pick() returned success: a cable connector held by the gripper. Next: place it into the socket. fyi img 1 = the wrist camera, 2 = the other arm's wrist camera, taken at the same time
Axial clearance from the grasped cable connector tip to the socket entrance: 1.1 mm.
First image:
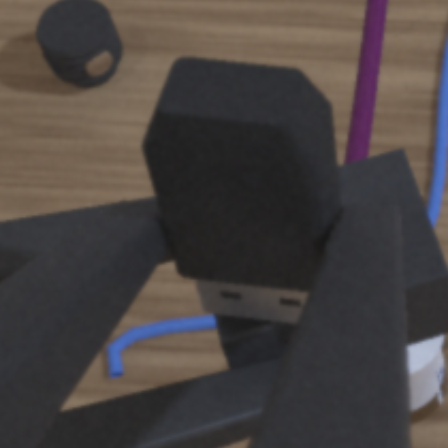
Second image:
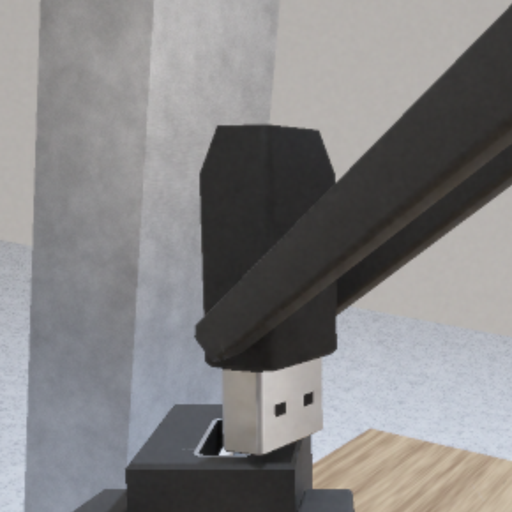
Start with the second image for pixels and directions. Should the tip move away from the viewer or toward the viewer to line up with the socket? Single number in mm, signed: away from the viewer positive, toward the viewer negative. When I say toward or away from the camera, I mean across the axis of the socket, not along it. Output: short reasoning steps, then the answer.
The second image: tip at (275, 439), socket at (232, 436)
The first image: tip at (270, 299), socket at (300, 249)
Let g be the gap along the axis, d the offset away from the second image's camera, and s the offset to the right in the second image
s ≈ 6.0 mm
In the second image it looks -0.8 mm out along the axis: 0.96 g + 0.29 d - 0.01 s = -0.8
In the first image it looks -5.2 mm across the axis (right is positive): 0.99 d + 0.16 s = -5.2
Solving: g = 1.1 mm, d = -6.2 mm
Final answer: 6.2

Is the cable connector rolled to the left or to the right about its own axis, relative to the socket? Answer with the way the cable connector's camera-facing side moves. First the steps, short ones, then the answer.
Across its tip, its midline runs from (255, 437) to (295, 442)
Matched to the socket, that would run from (252, 439) to (298, 440)
So it's rolled about 25° to the left
Final answer: Left

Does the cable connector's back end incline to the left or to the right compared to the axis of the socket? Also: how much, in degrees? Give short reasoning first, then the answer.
Tip at (275, 439)
30 mm back along its center line: (271, 221)
If it were straight, that would be at (269, 222)
The difference has a component of 2.4 px to the right
At about 7.58 px/mm, that's 2.4 / 7.58 = 0.3 mm
Its back end leans asin(0.3 / 30) = 1° that way, so its tip points to the left
Final answer: Right, 1°

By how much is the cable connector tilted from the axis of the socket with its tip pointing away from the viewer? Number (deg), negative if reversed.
-3

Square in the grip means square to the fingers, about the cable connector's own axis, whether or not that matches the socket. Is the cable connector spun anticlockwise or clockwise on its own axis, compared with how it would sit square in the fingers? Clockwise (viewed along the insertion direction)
Clockwise

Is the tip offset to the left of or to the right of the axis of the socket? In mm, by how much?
Right, 6.0 mm

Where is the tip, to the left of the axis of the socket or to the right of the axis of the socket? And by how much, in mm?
Right, 6.0 mm
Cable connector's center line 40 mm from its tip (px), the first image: (233, 102)
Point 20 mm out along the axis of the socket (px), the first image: (278, 162)
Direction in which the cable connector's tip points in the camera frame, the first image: [-0.02, 0.66, 0.75]
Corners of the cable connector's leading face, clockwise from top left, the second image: (220, 451), (287, 425), (325, 429), (261, 456)
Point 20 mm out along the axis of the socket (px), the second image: (226, 299)
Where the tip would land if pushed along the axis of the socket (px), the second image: (275, 447)
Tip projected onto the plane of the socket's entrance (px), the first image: (271, 303)

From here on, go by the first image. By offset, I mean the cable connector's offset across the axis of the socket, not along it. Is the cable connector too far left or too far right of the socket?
left

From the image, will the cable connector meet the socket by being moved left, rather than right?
No
